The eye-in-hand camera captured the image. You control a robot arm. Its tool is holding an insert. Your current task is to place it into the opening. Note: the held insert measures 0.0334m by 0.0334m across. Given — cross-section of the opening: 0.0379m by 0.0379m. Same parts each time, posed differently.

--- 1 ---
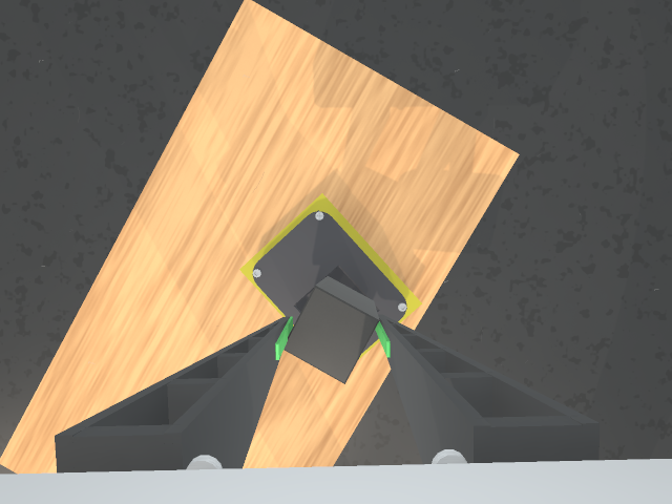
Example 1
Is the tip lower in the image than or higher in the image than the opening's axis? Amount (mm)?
lower, 1.3 mm
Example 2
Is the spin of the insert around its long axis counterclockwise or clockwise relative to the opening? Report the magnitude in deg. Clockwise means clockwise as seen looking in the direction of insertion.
counterclockwise, 19.7°
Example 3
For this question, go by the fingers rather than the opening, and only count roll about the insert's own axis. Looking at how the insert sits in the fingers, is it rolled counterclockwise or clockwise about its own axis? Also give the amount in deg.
clockwise, 29.4°
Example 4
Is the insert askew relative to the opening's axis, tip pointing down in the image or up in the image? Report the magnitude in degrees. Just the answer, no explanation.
down, 2.8°
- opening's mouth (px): x=336, y=307
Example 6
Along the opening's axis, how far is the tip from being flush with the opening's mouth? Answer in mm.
Can't tell exactly from nearly end-on: about 0 to 6 mm. A look from the side would settle it.

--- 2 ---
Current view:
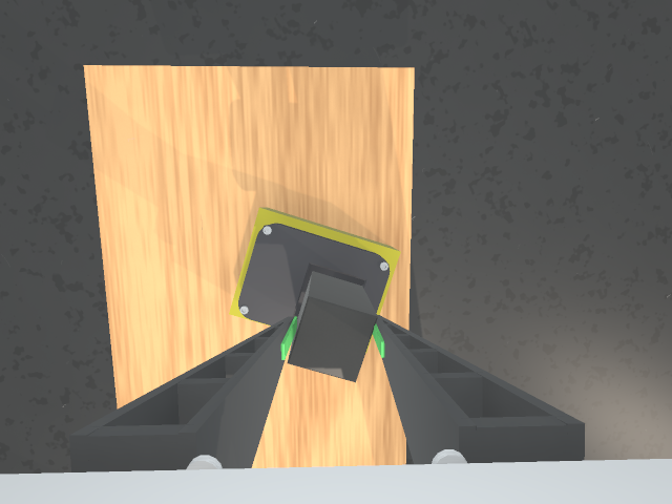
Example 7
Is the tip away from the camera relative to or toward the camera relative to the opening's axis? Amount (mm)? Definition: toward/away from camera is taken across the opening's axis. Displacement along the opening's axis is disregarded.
0.0 mm
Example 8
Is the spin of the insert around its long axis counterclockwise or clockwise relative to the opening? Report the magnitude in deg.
0.0°
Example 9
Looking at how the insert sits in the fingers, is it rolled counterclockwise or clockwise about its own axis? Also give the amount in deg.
clockwise, 18.7°
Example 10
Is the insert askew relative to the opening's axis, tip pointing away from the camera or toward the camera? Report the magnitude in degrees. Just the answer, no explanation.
0.0°
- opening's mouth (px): x=329, y=299
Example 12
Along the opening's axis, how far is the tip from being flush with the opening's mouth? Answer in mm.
Can't tell exactly at this size: about 0 to 11 mm. A closer look would settle it.

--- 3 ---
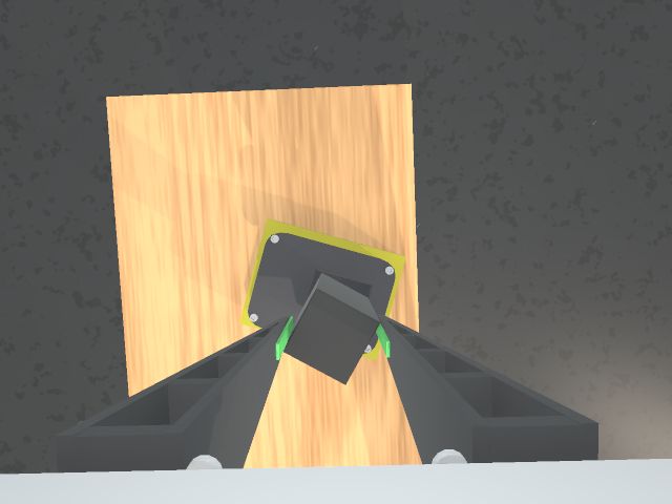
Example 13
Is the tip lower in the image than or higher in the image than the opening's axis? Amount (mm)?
higher, 0.5 mm
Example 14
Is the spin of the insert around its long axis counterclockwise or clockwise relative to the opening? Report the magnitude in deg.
clockwise, 13.2°
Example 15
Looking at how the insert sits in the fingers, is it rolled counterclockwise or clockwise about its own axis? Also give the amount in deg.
clockwise, 29.9°
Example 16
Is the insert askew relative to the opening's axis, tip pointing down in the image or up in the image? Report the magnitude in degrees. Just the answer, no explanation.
0.0°
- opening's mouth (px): x=336, y=304
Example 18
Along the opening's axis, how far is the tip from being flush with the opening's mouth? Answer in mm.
Can't tell exactly from nearly end-on: about 0 to 14 mm. A look from the side would settle it.

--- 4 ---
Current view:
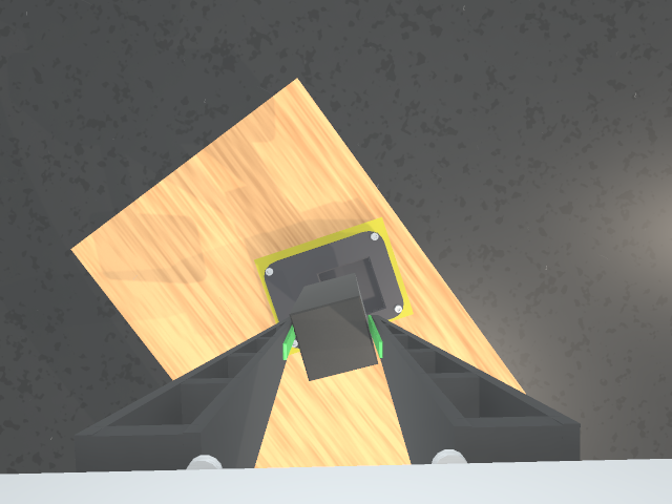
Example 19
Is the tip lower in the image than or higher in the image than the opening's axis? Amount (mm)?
lower, 4.0 mm
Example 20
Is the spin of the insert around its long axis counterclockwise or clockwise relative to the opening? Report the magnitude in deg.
clockwise, 3.2°
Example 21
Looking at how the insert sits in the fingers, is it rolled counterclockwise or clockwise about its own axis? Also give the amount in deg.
counterclockwise, 14.1°
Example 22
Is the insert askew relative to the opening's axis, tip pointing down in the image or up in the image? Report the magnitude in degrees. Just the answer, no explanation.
up, 3.2°
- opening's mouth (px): x=351, y=290
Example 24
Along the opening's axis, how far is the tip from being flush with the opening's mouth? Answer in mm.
Can't tell exactly from nearly end-on: about 4 to 30 mm. A look from the side would settle it.
